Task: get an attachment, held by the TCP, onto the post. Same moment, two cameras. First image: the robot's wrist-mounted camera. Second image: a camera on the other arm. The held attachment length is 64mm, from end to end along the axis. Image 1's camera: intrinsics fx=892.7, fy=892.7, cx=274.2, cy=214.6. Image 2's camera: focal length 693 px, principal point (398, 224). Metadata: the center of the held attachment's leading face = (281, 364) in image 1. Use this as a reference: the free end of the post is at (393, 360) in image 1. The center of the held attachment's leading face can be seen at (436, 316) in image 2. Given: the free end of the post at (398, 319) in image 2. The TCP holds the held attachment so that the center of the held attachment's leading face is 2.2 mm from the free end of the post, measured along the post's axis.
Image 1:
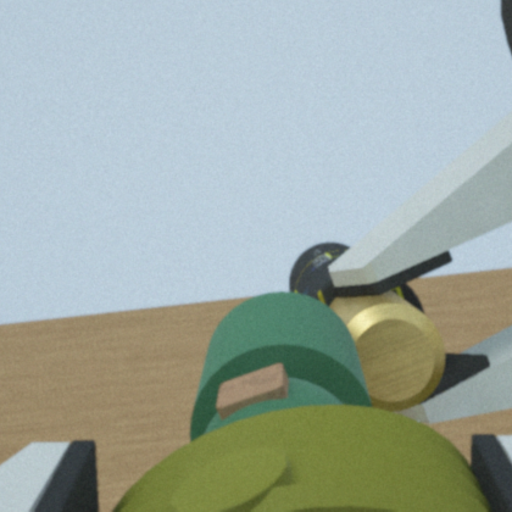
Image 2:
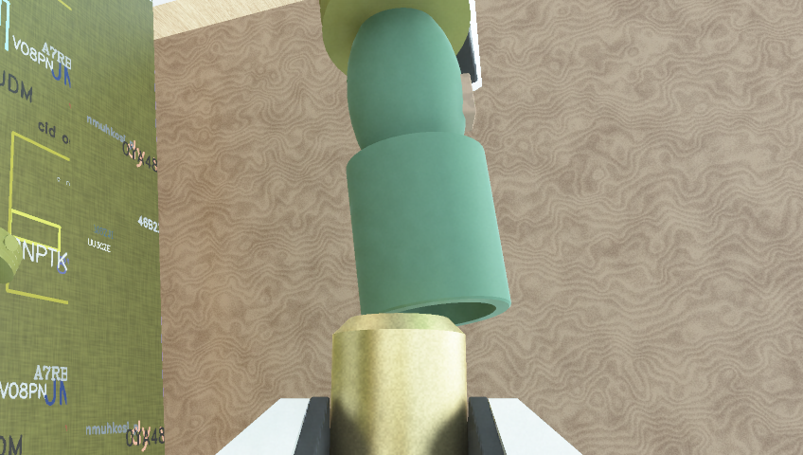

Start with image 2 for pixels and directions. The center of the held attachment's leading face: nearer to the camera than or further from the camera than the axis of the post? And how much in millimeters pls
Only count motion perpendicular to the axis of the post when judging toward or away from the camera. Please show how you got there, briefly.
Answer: Image 2: leading end at (436, 316), post at (398, 319)
Image 1: leading end at (281, 364), post at (393, 360)
Let g be the gap along the axis, d the offset away from image 2's camera, and s the offset to the right in image 2
s ≈ 5.0 mm
In image 2 it looks 0.4 mm out along the axis: 0.99 g - 0.12 d = 0.4
In image 1 it looks -12.6 mm across the axis (right is positive): -0.94 d + 0.35 s = -12.6
Solving: g = 2.3 mm, d = 15.3 mm
So: Further, 15.3 mm
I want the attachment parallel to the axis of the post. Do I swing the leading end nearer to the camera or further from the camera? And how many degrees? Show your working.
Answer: Leading end at (436, 316)
50 mm back along its center line: (395, 22)
If it were straight, that would be at (432, 8)
The difference has a component of 11.3 px further from the camera
At about 3.3 px/mm, that's 11.3 / 3.3 = 3.4 mm
Its back end leans asin(3.4 / 50) = 4° that way, so its leading end points nearer to the camera
So: Further, 4°
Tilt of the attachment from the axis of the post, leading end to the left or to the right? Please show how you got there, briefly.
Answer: Leading end at (436, 316)
50 mm back along its center line: (395, 22)
If it were straight, that would be at (432, 8)
The difference has a component of 37.3 px to the left
At about 6.07 px/mm, that's 37.3 / 6.07 = 6.1 mm
Its back end leans asin(6.1 / 50) = 7° that way, so its leading end points to the right
So: Right
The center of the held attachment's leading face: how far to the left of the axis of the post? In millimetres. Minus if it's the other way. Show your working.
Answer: Leading end at (436, 316), post at (398, 319)
Gap along the axis ≈ 2.2 mm
Pushed straight on, it lands at (437, 332)
Its miss has a component of 37.8 px to the right
Scale that way ≈ 7.54 px/mm
Offset = 37.8 / 7.54 = 5.0 mm
So: -5.0
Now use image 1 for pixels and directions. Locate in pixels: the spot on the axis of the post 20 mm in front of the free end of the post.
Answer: (418, 391)
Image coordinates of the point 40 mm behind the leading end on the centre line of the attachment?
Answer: (284, 500)
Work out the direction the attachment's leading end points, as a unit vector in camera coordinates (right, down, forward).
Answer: [0.00, -0.17, 0.99]
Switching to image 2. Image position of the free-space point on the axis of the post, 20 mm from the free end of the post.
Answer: (398, 164)
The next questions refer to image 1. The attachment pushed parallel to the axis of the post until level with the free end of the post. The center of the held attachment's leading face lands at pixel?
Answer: (281, 361)
